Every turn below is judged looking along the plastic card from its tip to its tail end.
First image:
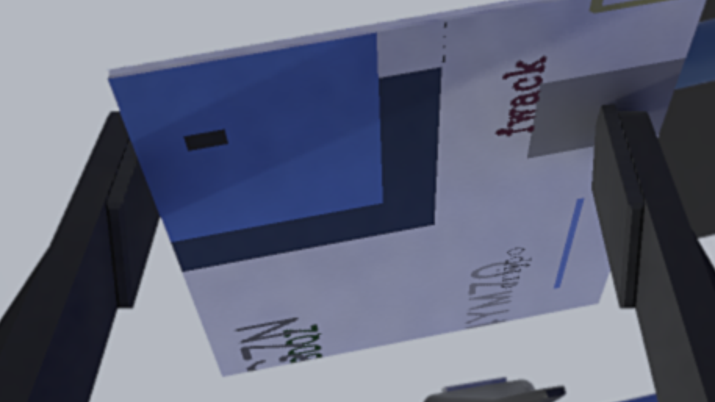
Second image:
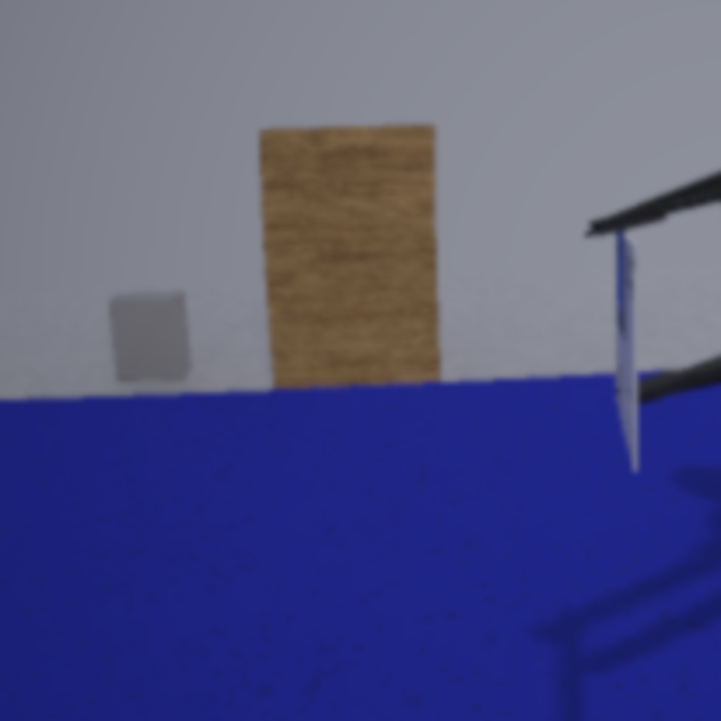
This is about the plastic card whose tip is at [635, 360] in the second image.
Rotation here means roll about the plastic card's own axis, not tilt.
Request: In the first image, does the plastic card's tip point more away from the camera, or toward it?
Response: away
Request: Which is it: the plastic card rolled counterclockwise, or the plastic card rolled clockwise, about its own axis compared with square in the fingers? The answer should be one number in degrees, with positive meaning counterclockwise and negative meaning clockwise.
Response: -11
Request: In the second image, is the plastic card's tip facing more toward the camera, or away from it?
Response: toward
